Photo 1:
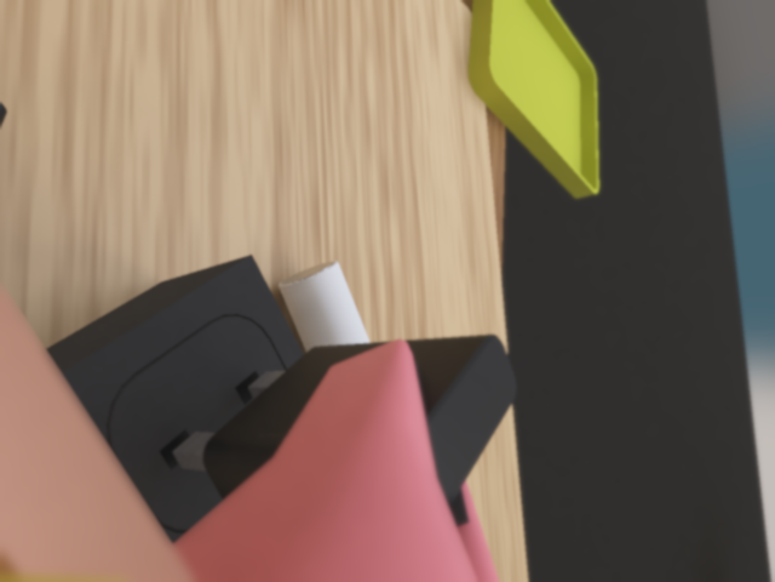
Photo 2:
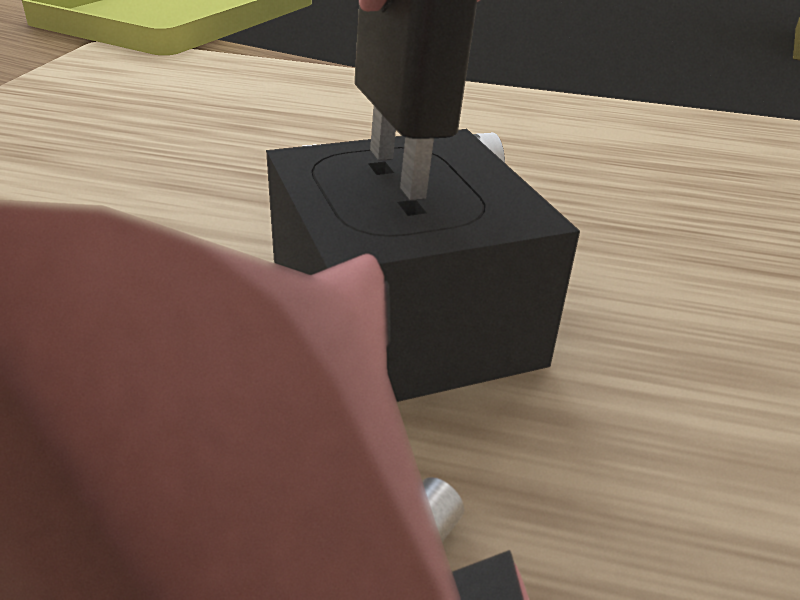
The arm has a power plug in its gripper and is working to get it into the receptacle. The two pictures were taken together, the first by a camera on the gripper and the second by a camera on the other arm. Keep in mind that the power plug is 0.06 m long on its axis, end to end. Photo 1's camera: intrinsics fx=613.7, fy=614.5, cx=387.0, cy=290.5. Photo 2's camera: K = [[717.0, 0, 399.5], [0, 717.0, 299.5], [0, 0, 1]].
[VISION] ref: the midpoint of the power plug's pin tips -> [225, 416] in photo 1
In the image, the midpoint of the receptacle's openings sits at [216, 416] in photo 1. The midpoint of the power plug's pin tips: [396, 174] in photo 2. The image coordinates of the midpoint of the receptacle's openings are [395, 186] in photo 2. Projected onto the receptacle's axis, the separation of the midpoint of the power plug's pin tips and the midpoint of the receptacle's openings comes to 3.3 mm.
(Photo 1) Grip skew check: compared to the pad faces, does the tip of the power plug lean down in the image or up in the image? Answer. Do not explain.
up
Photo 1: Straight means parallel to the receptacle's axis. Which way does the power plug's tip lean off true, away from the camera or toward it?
Toward
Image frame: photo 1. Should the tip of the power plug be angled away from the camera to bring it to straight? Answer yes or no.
yes
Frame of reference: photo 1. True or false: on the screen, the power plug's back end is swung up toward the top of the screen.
False
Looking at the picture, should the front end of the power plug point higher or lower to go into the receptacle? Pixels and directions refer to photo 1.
lower
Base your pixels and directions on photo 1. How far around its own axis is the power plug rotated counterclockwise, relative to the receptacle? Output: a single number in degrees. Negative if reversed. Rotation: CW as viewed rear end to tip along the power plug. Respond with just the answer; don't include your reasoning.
0
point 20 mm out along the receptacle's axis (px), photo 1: [276, 414]
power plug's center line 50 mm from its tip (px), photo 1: [415, 422]
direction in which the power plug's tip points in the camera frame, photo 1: [-0.78, 0.10, 0.61]
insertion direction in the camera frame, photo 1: [-0.77, 0.15, 0.63]
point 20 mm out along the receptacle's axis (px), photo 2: [399, 108]
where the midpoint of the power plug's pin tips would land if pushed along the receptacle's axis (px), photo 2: [395, 187]
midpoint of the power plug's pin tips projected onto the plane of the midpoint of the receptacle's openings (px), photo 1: [216, 416]
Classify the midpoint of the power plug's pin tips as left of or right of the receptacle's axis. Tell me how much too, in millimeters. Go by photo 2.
0.0 mm
